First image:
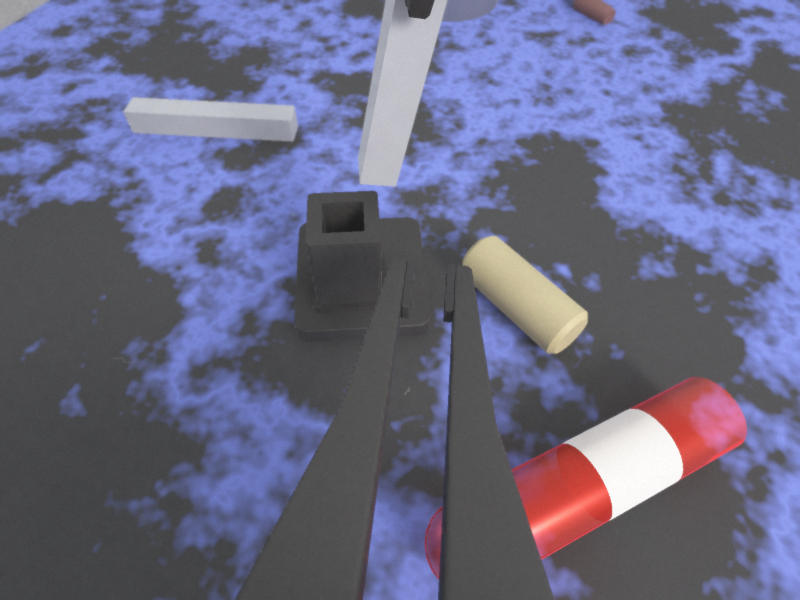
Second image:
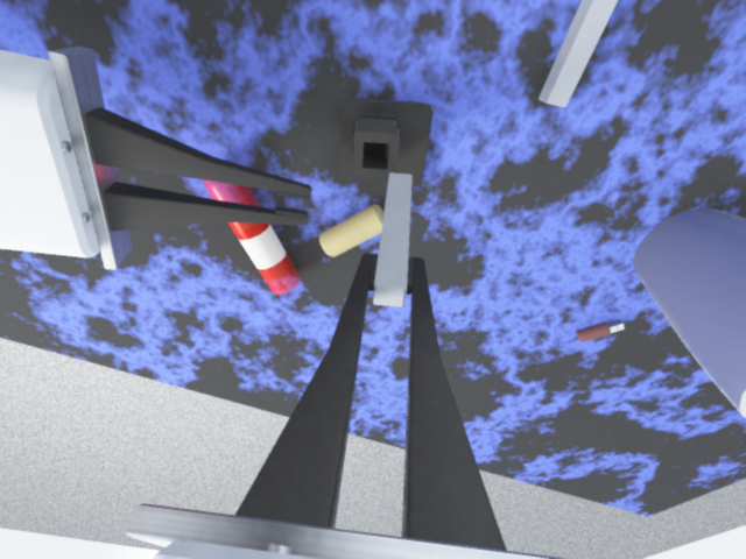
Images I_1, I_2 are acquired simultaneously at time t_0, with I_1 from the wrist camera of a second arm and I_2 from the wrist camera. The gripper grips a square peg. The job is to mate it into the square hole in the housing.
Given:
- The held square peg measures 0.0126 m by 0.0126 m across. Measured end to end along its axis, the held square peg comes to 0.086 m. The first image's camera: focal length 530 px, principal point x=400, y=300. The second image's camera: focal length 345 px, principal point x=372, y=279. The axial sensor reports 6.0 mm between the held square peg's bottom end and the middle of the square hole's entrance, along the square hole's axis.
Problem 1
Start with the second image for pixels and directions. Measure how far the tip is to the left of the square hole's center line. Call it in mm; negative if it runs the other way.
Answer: -11.8

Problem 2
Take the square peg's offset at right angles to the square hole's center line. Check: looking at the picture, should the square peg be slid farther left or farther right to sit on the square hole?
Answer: Farther left

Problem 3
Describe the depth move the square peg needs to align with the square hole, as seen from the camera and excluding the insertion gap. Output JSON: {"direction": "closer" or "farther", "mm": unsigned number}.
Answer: {"direction": "closer", "mm": 15.1}

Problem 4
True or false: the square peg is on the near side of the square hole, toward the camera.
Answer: False

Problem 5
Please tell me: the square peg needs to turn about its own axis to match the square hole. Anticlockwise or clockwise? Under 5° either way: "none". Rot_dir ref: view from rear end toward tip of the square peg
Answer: none

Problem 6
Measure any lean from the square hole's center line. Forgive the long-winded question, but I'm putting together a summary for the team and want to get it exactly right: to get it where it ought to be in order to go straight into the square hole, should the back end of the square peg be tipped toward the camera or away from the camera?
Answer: Toward

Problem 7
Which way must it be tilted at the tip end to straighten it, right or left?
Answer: left

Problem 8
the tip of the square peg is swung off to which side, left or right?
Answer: right

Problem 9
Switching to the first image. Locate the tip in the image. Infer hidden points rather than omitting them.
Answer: x=376, y=173

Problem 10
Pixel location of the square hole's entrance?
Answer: x=343, y=216

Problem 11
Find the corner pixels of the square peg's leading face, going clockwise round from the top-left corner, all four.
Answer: x=360, y=161, x=390, y=163, x=392, y=186, x=361, y=184

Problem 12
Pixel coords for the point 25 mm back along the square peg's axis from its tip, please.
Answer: x=389, y=117

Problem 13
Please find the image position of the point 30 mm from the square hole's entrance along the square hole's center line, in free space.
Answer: x=335, y=145

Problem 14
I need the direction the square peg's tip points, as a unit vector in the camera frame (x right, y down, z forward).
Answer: [-0.20, 0.51, 0.84]

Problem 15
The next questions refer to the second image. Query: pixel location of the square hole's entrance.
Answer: x=375, y=156

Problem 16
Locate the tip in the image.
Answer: x=400, y=182

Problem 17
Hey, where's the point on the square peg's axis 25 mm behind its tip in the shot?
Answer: x=397, y=208

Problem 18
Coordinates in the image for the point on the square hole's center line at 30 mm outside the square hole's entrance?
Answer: x=376, y=175

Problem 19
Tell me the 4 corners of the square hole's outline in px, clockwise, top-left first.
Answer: x=363, y=142, x=389, y=143, x=387, y=169, x=362, y=168

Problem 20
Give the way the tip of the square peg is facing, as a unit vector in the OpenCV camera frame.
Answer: [0.10, -0.72, 0.68]

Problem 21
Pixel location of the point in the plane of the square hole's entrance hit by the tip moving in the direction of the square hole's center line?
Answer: x=399, y=179

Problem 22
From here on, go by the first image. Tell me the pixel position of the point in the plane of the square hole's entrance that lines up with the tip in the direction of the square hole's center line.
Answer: x=376, y=186
